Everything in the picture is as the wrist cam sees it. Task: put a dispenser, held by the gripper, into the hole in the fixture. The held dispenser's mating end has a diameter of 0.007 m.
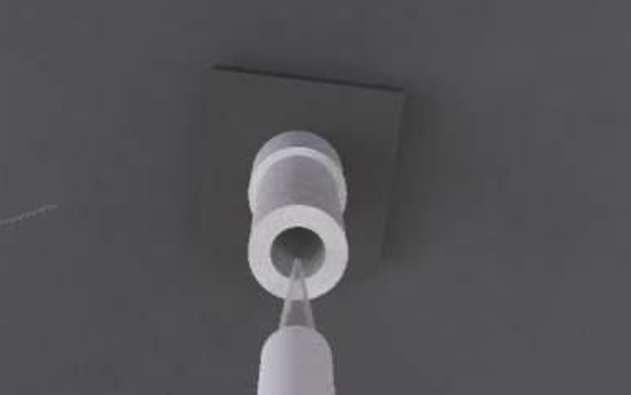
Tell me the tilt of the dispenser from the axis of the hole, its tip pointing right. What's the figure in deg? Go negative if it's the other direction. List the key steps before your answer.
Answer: Tip at (297, 261)
50 mm back along its center line: (296, 369)
If it were straight, that would be at (298, 369)
The difference has a component of 2.0 px left
At about 6.99 px/mm, that's 2.0 / 6.99 = 0.3 mm
Its back end leans asin(0.3 / 50) = 0° that way
So: 0
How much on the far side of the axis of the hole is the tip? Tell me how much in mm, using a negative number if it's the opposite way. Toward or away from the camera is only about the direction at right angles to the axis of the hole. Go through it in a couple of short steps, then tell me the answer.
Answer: Tip at (297, 261), hole at (298, 253)
Gap along the axis ≈ 1.2 mm
Pushed straight in, it lands at (297, 260)
Its miss has a component of 6.6 px away from the camera
Scale that way ≈ 4.96 px/mm
Offset = 6.6 / 4.96 = 1.3 mm
So: 1.3
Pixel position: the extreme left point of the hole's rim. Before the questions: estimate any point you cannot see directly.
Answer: (270, 253)
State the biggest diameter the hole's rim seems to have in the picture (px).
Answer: 56
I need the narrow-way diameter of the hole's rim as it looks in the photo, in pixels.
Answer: 53
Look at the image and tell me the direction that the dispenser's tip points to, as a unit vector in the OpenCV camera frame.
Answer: [0.00, -0.30, 0.95]
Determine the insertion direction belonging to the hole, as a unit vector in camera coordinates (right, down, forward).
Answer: [0.00, -0.30, 0.96]
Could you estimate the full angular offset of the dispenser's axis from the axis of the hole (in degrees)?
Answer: 0
